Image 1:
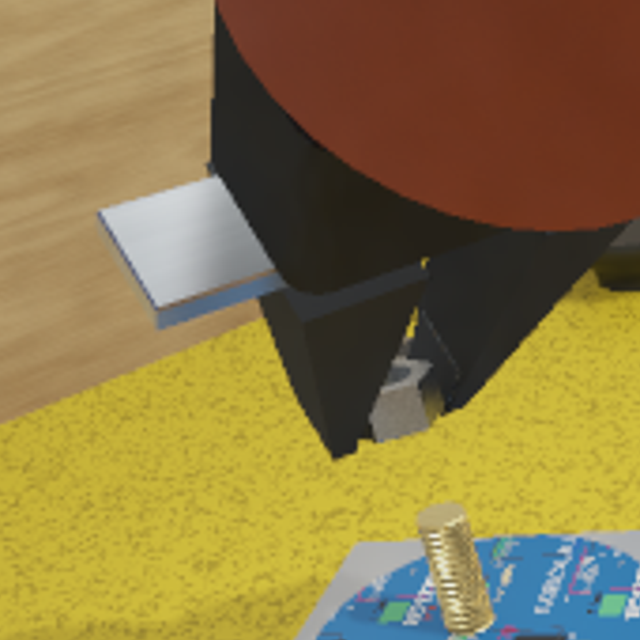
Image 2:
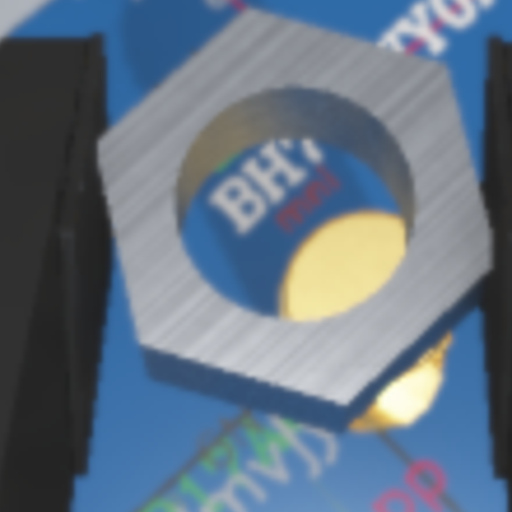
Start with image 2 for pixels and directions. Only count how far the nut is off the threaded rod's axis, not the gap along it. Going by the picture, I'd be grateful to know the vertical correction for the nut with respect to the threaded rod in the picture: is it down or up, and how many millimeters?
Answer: Up, 1.2 mm
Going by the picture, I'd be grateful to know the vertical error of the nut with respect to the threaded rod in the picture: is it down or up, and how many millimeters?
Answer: Down, 1.2 mm
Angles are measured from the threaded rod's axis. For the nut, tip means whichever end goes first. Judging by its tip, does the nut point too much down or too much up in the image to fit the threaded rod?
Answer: down
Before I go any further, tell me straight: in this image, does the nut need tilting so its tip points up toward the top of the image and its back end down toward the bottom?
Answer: Yes
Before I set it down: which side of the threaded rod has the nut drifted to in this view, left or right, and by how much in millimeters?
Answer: Left, 4.7 millimeters
